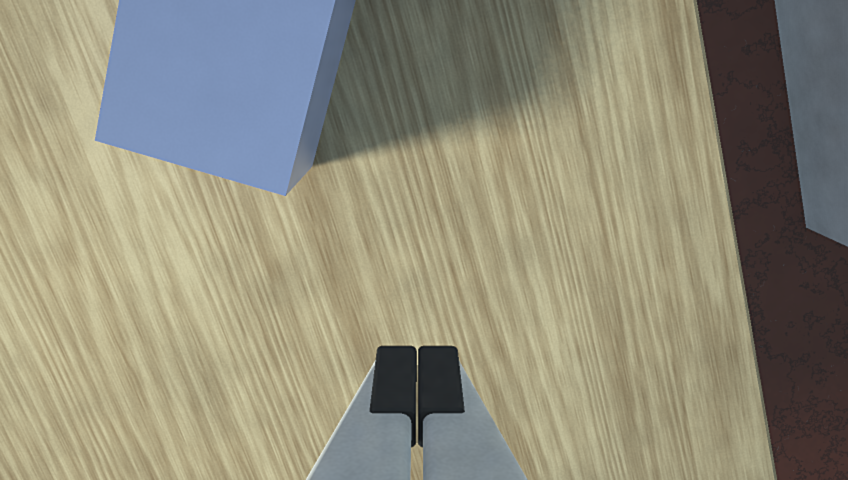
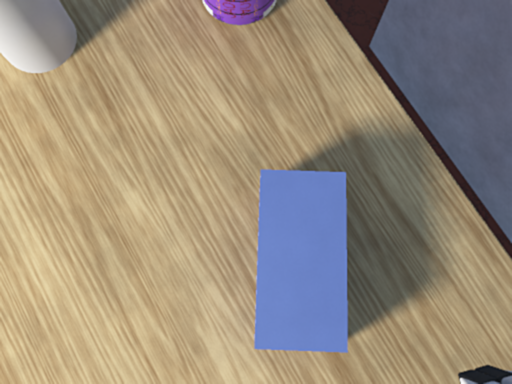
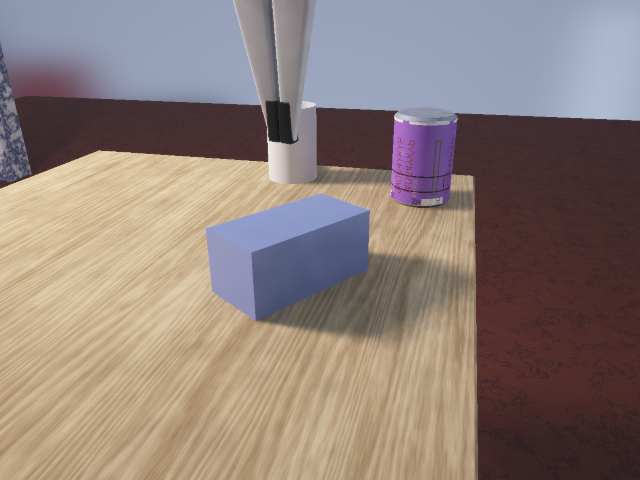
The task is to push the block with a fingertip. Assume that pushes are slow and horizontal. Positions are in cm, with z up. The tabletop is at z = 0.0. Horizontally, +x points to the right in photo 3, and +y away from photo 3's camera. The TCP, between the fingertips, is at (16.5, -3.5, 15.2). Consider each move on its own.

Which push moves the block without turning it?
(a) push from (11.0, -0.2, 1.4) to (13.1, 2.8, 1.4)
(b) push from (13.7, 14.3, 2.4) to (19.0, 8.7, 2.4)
(a)

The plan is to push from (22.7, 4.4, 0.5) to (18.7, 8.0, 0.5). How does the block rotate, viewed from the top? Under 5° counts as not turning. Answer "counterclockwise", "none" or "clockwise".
counterclockwise

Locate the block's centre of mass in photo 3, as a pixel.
(291, 250)

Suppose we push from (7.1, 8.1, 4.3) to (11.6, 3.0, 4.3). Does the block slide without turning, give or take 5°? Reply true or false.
false

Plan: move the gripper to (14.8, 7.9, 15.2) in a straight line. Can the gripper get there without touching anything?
Yes

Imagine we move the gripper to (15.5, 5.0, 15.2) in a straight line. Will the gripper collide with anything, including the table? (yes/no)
no

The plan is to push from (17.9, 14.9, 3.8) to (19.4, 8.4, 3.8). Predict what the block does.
It slides, and turns clockwise by about 30° (seen from above).

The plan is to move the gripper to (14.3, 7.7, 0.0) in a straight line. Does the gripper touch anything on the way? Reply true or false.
true

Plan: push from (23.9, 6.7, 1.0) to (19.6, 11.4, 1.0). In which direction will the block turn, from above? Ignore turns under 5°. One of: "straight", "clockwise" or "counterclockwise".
counterclockwise

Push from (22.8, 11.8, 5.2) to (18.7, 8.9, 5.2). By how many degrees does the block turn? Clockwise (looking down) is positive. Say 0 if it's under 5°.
0

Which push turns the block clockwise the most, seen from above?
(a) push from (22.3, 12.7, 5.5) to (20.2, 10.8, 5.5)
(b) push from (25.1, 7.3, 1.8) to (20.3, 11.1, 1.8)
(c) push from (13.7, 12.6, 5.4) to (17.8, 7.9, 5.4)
(c)

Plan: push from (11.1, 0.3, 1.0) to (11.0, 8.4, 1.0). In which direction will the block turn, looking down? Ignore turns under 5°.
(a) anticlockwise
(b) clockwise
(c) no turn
b

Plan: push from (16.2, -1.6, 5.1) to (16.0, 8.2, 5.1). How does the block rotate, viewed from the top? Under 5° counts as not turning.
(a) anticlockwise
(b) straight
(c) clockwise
c

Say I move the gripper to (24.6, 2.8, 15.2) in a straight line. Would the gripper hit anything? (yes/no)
no
